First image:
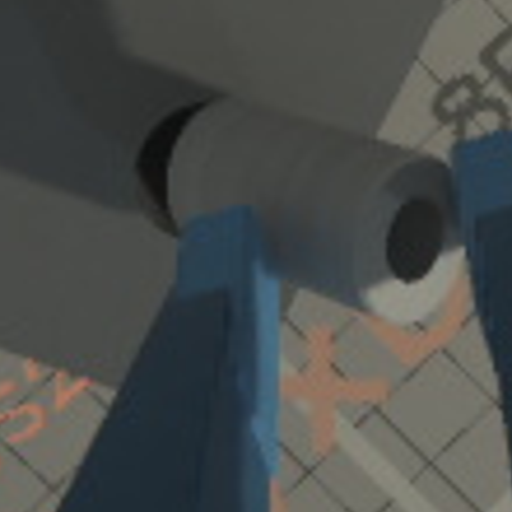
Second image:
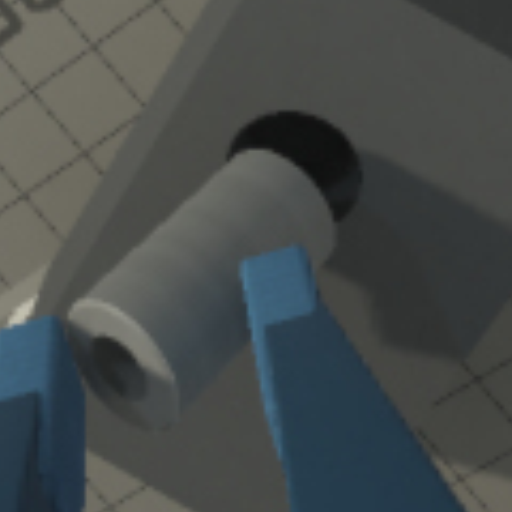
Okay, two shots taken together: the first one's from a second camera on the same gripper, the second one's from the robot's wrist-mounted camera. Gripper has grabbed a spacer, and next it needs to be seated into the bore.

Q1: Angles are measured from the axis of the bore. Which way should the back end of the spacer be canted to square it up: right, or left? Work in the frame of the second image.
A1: It should be canted right.
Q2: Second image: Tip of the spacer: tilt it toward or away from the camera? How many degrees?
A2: Away, 13.0°
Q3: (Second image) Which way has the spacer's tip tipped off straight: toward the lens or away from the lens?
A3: Toward the lens, by 13.0°.
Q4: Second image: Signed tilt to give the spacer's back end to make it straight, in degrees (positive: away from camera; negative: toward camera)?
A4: -13.0°
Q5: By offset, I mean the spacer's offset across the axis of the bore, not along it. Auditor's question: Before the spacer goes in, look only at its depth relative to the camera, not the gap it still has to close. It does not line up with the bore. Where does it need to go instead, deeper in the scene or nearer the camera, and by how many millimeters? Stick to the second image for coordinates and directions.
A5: Nearer the camera, 1.7 mm
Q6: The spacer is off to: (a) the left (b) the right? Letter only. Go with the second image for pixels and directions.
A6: a
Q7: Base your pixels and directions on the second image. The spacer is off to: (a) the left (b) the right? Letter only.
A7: a
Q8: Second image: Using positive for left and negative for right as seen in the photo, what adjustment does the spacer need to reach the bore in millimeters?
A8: -0.8 mm
